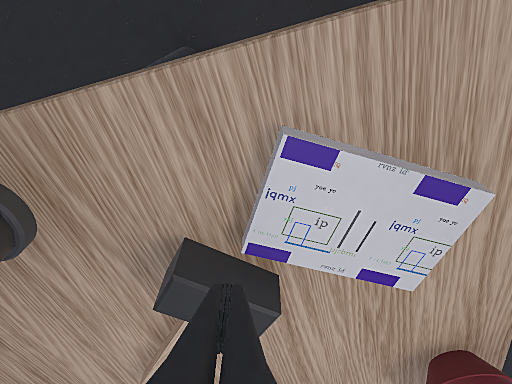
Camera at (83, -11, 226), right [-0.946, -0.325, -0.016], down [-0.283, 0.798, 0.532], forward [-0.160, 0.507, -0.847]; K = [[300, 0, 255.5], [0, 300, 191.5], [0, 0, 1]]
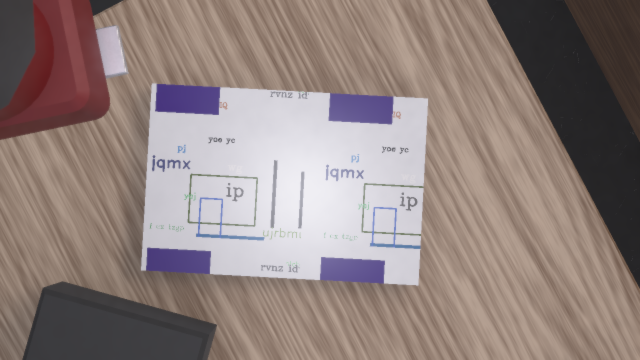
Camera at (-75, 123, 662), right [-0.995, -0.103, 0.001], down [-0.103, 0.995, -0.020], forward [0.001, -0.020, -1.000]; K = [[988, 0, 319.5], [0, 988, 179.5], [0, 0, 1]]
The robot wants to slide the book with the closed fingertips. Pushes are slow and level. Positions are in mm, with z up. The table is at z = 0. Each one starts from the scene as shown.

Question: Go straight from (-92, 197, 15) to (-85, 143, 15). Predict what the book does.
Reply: It slides, and turns counterclockwise by about 15° (seen from above).

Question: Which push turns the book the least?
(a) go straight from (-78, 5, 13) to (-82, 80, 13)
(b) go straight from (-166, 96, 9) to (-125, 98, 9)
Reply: (b)

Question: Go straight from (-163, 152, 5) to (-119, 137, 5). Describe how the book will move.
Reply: It slides along with almost no turn.

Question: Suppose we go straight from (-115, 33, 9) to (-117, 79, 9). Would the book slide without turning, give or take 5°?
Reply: No

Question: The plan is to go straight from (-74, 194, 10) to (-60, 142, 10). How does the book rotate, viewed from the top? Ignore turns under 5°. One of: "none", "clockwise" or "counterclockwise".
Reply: none

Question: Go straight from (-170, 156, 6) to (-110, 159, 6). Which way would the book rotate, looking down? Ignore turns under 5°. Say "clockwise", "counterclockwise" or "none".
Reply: clockwise

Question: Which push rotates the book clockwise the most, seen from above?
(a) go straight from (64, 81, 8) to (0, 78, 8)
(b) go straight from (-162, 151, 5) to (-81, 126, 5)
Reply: (a)

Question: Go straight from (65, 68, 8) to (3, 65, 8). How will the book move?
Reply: It slides, and turns clockwise by about 15° (seen from above).
